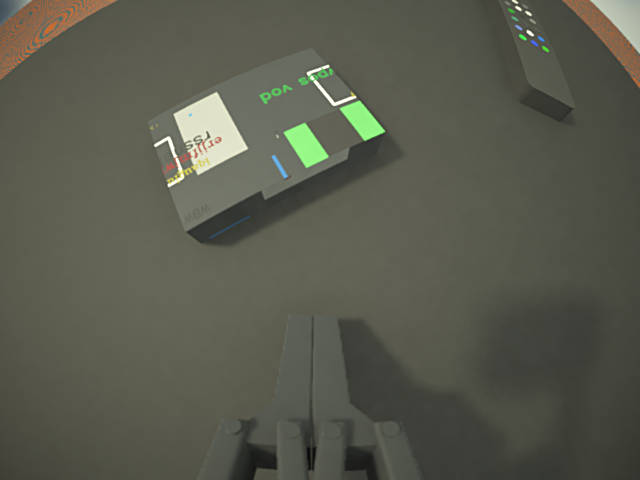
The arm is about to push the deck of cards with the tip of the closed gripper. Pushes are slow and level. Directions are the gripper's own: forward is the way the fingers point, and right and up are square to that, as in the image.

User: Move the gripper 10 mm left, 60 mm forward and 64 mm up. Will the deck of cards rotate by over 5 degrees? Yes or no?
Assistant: Yes

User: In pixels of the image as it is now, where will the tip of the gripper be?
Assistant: (296, 140)

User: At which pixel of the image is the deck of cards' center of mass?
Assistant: (258, 132)

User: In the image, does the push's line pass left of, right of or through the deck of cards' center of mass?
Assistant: Right of it

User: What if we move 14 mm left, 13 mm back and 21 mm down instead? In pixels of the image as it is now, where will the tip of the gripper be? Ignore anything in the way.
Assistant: (278, 390)
